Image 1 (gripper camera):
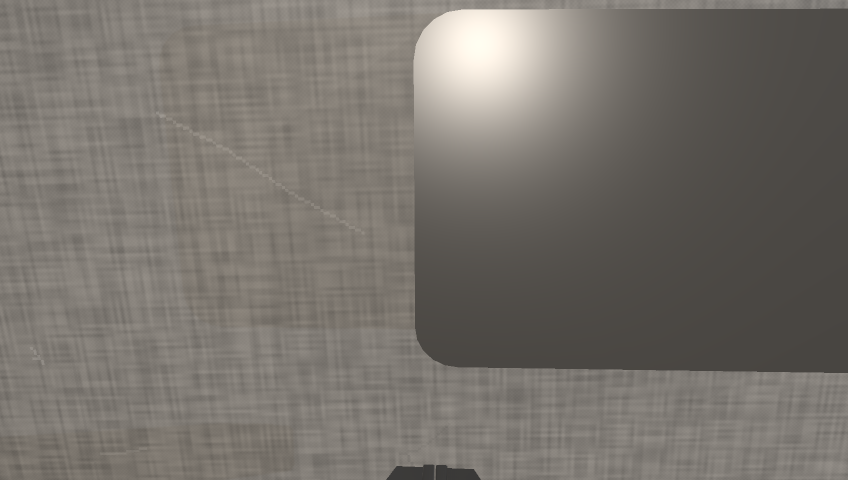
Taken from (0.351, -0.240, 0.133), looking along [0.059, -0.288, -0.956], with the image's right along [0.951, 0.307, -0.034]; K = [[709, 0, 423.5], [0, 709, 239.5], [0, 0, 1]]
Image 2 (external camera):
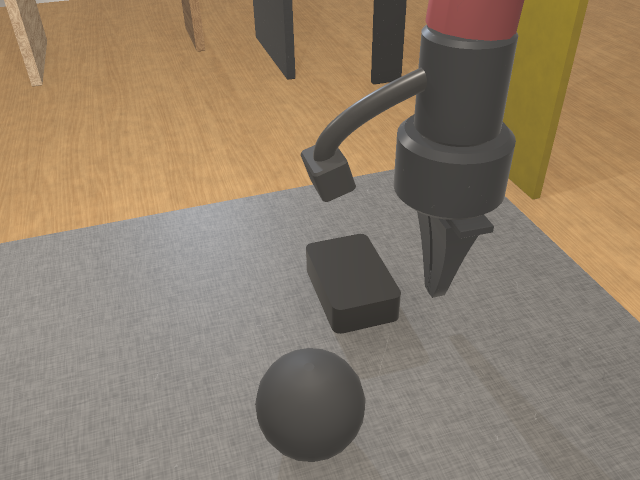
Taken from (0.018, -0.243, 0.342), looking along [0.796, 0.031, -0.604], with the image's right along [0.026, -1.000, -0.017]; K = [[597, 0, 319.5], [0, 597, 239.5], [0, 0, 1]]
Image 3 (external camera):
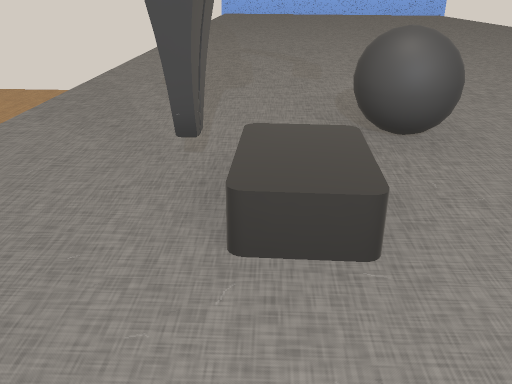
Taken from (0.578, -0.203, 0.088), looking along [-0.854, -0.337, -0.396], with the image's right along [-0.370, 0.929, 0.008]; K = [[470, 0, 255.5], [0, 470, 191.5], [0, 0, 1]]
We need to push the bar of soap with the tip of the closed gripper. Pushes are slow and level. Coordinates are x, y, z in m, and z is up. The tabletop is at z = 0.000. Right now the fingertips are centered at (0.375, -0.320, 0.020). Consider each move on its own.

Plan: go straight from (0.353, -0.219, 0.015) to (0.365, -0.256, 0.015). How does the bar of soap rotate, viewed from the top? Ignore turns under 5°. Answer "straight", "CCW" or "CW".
CCW

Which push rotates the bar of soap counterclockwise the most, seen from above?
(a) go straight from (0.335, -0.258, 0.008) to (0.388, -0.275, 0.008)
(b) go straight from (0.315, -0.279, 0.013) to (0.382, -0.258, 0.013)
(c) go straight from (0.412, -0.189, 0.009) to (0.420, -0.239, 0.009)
(a)

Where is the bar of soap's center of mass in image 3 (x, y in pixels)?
(302, 180)

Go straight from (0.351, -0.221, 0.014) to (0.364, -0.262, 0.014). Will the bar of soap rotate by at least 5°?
Yes

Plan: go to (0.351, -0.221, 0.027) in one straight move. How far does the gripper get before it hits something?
About 0.024 m
